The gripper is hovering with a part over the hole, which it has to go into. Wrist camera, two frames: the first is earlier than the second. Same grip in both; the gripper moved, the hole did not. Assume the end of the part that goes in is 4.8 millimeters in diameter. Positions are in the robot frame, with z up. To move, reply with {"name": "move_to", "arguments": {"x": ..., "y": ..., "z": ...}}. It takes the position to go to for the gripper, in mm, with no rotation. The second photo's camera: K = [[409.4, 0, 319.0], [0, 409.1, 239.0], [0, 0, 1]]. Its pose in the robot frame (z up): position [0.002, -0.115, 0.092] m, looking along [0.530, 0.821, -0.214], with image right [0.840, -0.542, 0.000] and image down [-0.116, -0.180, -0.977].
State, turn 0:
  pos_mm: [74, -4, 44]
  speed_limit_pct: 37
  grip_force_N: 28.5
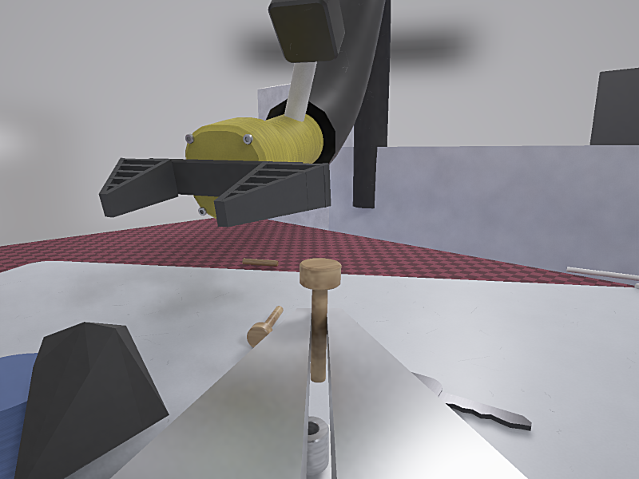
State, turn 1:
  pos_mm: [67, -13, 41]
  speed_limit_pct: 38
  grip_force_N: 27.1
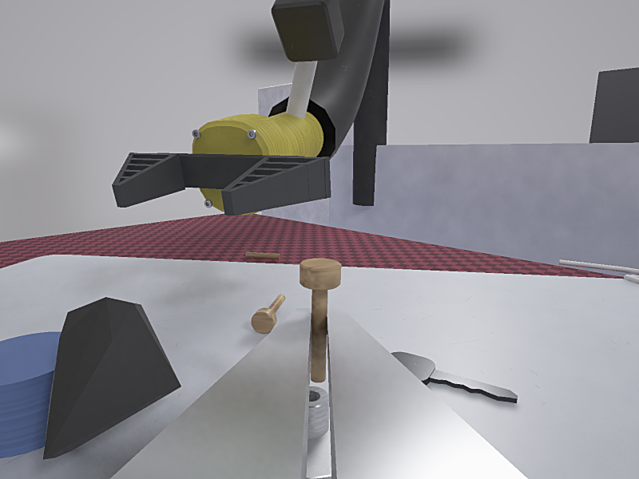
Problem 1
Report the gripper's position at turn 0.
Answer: [74, -4, 44]

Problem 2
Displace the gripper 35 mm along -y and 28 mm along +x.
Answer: {"name": "move_to", "arguments": {"x": 95, "y": -48, "z": 41}}
